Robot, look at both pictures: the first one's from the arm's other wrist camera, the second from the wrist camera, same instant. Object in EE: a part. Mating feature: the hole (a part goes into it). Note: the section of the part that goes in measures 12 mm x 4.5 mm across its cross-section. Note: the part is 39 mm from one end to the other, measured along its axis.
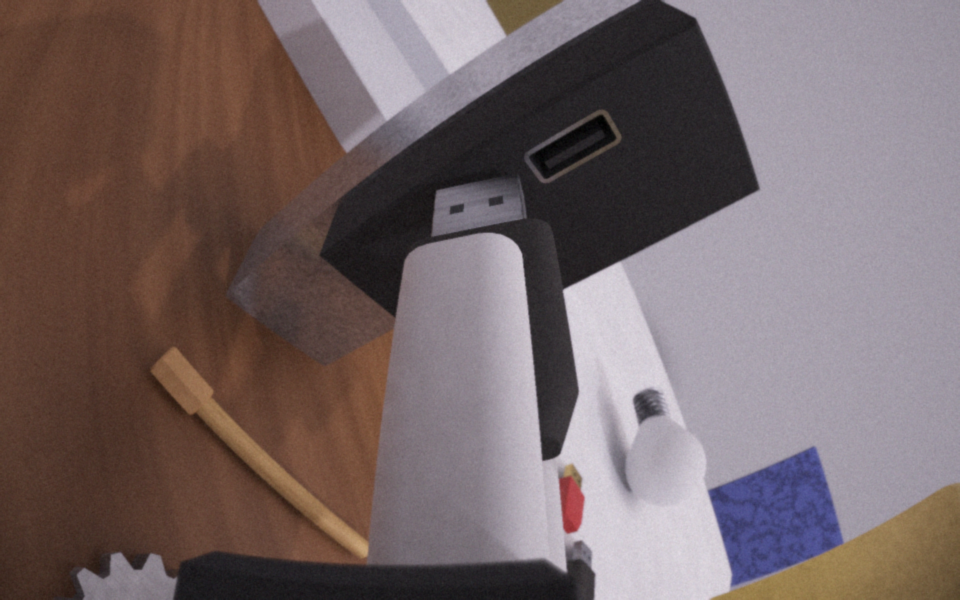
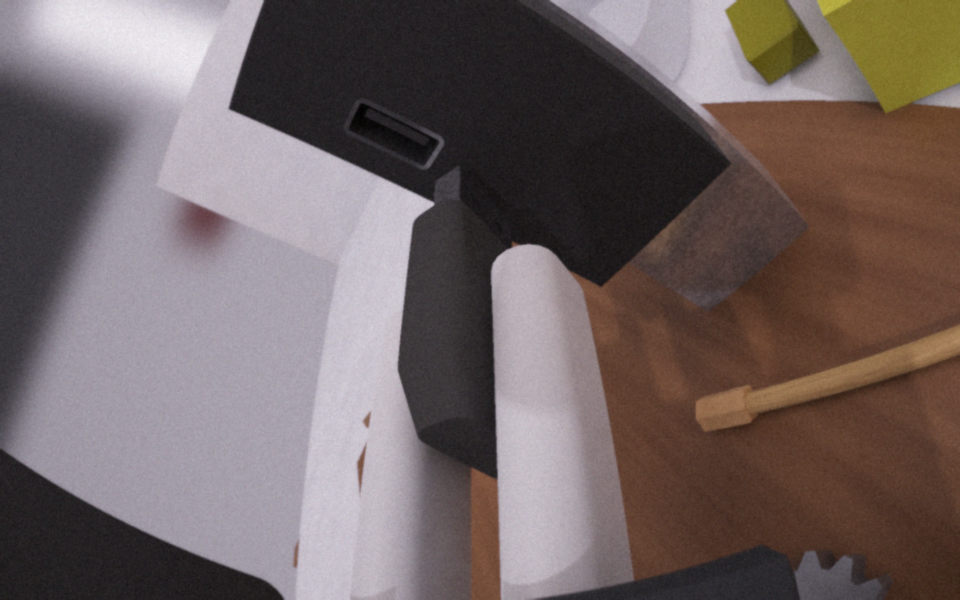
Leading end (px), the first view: (480, 193)
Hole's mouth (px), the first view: (572, 147)
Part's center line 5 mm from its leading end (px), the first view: (480, 214)
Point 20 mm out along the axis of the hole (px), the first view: (604, 230)
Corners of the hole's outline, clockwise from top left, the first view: (527, 156), (602, 112), (617, 139), (545, 180)
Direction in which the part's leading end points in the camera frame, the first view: [-0.01, -0.74, 0.67]
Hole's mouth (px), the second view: (393, 134)
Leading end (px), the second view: (473, 200)
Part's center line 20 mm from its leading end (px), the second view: (477, 299)
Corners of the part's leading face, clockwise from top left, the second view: (434, 181), (459, 163), (509, 219), (485, 234)
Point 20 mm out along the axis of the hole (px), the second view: (362, 219)
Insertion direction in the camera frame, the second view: [0.01, -0.72, 0.69]
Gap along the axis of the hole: 2 mm
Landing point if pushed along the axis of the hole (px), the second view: (473, 191)
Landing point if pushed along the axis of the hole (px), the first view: (479, 185)

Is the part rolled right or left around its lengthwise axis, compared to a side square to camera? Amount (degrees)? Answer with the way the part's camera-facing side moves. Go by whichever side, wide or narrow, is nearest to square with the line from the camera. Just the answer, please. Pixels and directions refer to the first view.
Left, 13°

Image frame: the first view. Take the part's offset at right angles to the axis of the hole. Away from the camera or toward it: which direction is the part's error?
Away from the camera.

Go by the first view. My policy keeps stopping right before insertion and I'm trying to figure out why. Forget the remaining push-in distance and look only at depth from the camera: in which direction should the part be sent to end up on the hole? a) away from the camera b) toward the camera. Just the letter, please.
b

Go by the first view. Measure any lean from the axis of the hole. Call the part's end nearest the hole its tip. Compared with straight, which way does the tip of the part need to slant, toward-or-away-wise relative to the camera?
Away from the camera

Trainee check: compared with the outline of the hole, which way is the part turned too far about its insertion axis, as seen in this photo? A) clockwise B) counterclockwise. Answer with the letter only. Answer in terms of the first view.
A

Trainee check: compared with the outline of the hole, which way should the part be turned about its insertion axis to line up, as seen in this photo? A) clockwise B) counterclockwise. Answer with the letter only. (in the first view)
B

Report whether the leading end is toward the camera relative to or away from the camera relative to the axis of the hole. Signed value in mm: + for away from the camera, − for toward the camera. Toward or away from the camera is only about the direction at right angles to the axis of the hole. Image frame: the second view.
7

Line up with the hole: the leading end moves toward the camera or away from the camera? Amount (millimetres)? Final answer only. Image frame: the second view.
Toward, 7 mm

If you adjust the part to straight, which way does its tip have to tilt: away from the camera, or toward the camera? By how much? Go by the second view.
Toward the camera, 2 degrees
